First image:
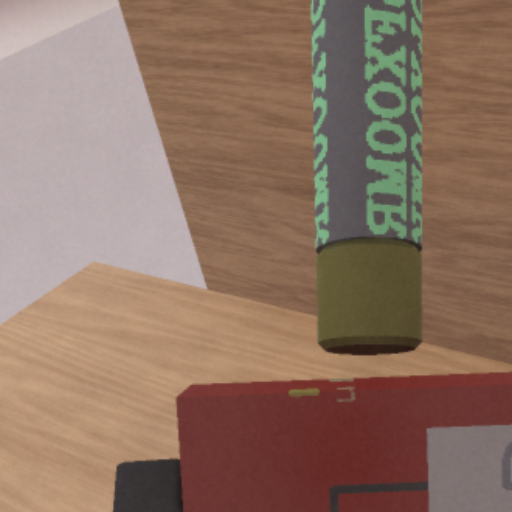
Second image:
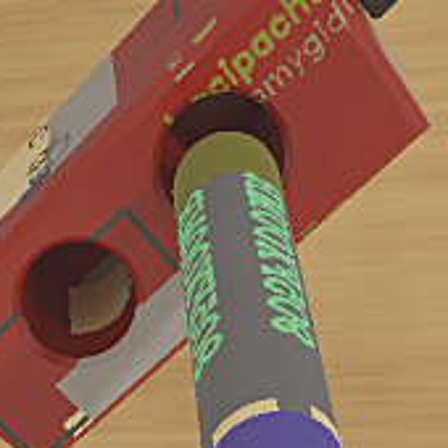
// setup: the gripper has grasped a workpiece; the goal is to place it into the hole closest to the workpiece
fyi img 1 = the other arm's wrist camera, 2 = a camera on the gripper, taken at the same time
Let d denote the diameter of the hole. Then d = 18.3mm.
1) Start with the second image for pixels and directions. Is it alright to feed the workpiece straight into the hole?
Yes. It's lined up and straight, so slide it straight in.
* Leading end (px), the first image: [370, 349]
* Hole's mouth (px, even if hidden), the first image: [368, 386]
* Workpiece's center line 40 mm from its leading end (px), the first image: [367, 51]
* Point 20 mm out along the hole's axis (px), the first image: [363, 242]
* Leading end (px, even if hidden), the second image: [225, 187]
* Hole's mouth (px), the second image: [222, 166]
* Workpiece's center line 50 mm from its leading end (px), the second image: [256, 370]
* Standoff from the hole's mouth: 5.2 mm
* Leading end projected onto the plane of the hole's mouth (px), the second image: [222, 171]
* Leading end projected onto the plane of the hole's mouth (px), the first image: [371, 386]
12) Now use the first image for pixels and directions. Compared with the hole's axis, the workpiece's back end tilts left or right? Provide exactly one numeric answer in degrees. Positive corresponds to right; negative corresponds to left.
1
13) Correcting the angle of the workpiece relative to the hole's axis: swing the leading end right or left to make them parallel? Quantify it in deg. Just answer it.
Right, 1°
